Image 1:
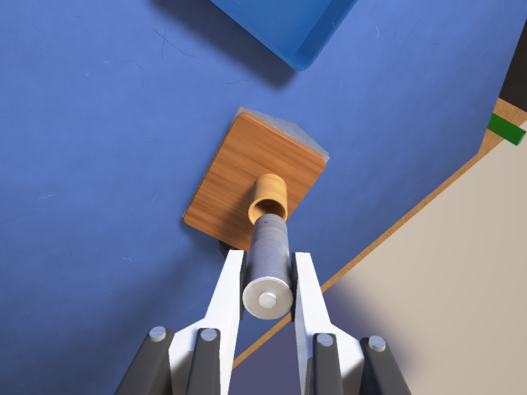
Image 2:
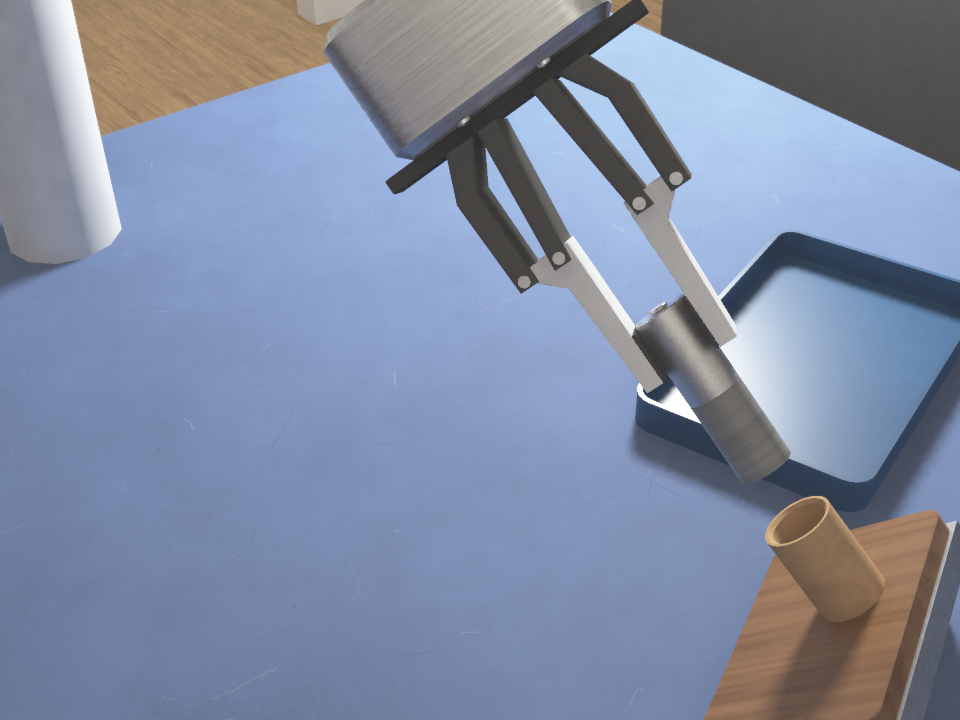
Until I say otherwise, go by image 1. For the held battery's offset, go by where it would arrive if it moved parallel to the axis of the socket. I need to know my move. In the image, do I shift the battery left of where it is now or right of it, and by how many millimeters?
Left of it, 2.0 mm
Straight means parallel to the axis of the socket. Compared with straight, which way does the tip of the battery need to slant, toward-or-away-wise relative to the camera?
Toward the camera
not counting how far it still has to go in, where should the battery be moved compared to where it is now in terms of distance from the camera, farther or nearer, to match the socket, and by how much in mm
farther, 3.2 mm
